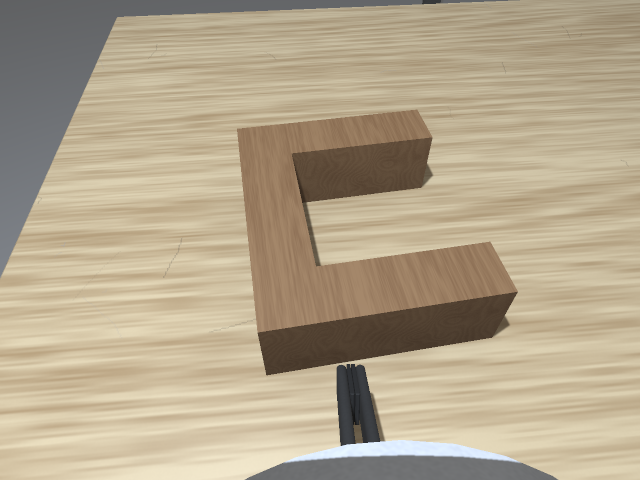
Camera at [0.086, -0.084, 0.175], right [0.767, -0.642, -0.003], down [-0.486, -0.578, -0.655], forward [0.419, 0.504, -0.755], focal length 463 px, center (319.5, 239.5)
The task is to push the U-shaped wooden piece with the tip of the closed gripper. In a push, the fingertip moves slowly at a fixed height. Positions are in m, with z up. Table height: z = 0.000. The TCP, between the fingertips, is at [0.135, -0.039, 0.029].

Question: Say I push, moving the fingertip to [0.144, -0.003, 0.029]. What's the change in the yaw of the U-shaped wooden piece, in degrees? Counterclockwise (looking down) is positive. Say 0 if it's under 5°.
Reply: -7

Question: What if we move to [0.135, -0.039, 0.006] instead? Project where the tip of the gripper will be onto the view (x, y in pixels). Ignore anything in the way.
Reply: [347, 403]
